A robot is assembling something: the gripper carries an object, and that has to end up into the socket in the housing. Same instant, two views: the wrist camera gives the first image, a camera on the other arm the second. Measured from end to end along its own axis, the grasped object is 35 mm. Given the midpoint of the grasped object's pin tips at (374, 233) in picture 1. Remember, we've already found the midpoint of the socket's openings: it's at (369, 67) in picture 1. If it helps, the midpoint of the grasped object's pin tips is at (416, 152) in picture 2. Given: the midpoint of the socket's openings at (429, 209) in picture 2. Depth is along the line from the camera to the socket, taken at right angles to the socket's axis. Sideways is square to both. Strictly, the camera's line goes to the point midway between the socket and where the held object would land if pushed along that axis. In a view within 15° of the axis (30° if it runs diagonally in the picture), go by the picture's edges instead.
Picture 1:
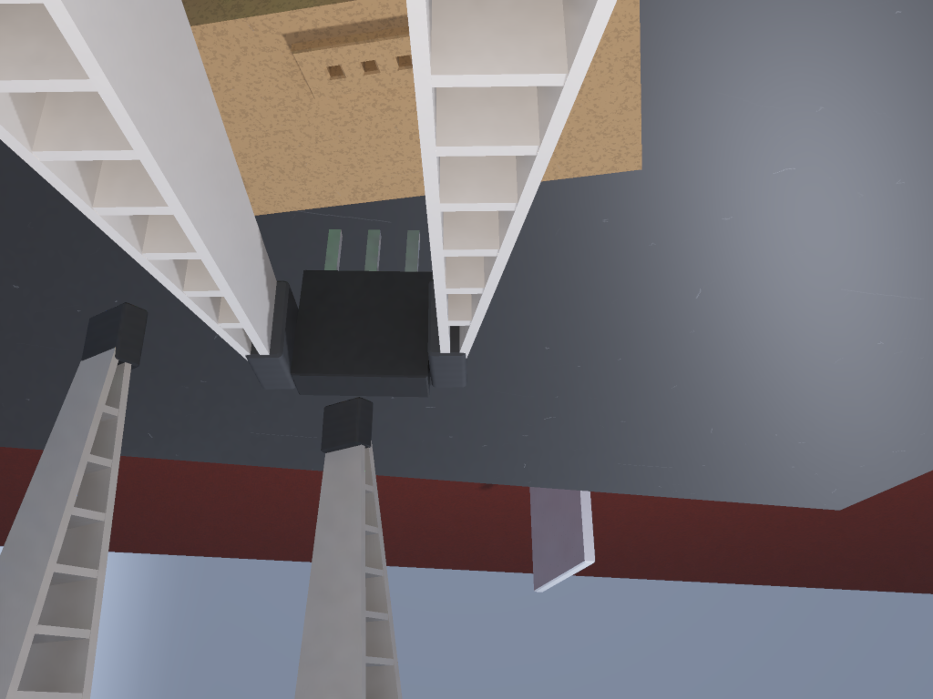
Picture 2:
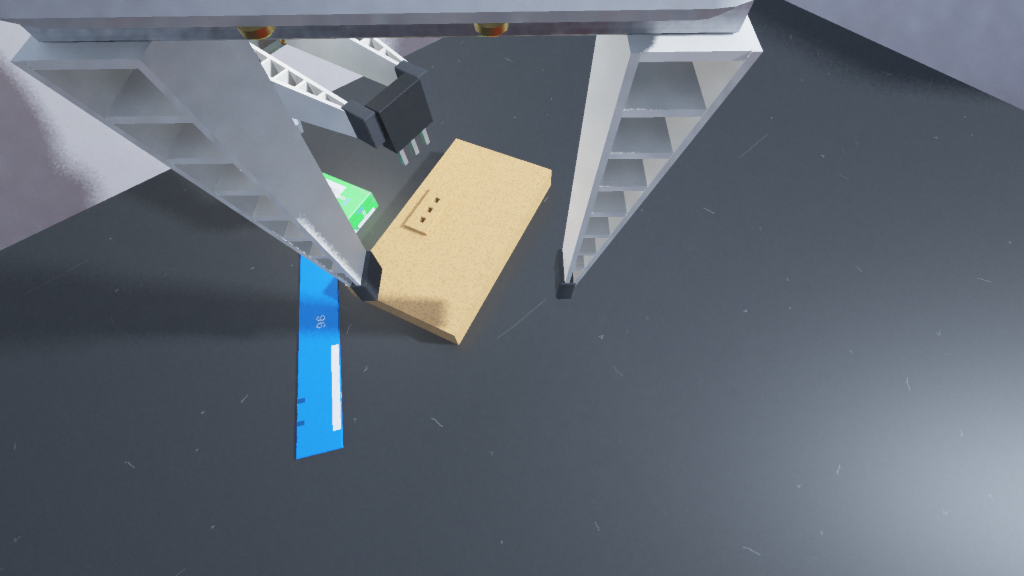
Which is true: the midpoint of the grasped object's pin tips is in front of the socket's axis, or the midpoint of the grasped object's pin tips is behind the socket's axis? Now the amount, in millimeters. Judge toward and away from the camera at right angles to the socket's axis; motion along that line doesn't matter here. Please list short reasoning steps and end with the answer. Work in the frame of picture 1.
Picture 1: tip at (374, 233), socket at (369, 67)
Picture 2: tip at (416, 152), socket at (429, 209)
Let g be the gap along the axis, d the offset away from picture 1's camera, and s the offset to the right in picture 1
s ≈ 2.9 mm
In picture 1 it looks 32.1 mm out along the axis: 0.72 g + 0.69 d - 0.01 s = 32.1
In picture 2 it looks 28.0 mm out along the axis: 0.65 g - 0.68 d + 0.32 s = 28.0
Solving: g = 43.2 mm, d = 1.5 mm
Answer: 1.5 mm behind

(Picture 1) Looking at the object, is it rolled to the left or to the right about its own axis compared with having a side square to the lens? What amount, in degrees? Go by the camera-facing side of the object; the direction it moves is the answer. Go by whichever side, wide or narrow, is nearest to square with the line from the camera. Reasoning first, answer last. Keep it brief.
Across its tip, its midline runs from (329, 232) to (419, 233)
Square to the camera, that would run from (329, 228) to (419, 237)
So it's rolled about 9° to the left
Answer: 9 degrees left

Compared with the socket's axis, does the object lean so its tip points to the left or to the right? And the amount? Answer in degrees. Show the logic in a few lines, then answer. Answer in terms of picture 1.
Tip at (374, 233)
30 mm back along its center line: (363, 363)
If it were straight, that would be at (368, 365)
The difference has a component of 5.4 px to the left
At about 5.32 px/mm, that's 5.4 / 5.32 = 1.0 mm
Its back end leans asin(1.0 / 30) = 2° that way, so its tip points to the right
Answer: 2 degrees right

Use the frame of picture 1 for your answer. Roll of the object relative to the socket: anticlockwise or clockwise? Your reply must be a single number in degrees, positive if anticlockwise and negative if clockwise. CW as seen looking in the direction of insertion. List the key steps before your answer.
Across its tip, its midline runs from (329, 232) to (419, 233)
Matched to the socket, that would run from (331, 237) to (418, 229)
So it's rolled about 10° clockwise
Answer: -10
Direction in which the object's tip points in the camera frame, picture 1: [0.02, -0.88, 0.47]
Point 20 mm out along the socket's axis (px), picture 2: (420, 186)
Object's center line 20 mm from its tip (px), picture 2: (403, 120)
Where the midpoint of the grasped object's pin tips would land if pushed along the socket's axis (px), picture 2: (434, 207)
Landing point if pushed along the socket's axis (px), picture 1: (382, 73)
